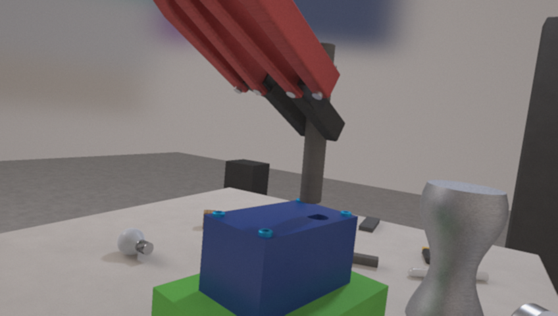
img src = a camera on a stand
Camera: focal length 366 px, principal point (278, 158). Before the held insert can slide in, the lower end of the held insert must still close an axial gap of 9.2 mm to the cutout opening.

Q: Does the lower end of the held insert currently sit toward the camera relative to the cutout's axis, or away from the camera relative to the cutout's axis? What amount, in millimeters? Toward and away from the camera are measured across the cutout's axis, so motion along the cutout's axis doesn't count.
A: Can't tell exactly from this view: probably between 7.0 mm toward and 3.0 mm away. A closer look or another angle would help.
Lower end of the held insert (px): (310, 200)
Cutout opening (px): (317, 216)
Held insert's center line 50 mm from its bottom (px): (317, 114)
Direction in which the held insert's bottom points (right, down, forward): [-0.07, 0.98, 0.17]
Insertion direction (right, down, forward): [-0.10, 0.99, 0.11]
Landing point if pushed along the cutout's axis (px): (308, 216)
